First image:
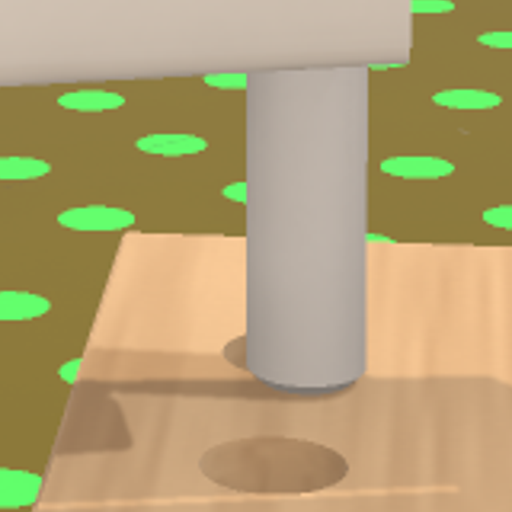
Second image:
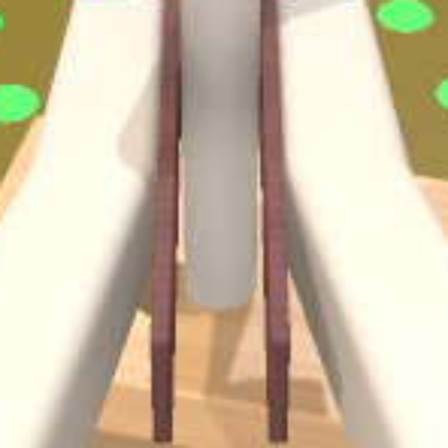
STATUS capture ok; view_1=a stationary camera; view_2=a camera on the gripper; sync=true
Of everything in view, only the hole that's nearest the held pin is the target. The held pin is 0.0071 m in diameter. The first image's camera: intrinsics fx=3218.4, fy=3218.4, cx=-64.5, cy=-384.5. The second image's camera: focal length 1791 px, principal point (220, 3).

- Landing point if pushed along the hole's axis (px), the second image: (220, 290)
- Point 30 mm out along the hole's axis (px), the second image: (169, 48)
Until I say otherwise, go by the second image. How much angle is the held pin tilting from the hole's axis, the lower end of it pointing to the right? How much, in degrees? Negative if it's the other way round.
0
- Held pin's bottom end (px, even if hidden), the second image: (220, 289)
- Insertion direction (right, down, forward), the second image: [0.00, 0.81, 0.58]
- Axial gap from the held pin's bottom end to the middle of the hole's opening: 0 mm
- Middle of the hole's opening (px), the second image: (174, 291)
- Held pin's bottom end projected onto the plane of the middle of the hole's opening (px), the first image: (306, 380)
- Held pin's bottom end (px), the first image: (306, 377)
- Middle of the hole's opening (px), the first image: (290, 353)
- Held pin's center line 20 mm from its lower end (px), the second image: (220, 133)
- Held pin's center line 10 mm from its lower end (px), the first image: (306, 215)
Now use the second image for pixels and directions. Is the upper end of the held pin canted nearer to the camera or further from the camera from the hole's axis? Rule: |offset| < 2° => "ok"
ok
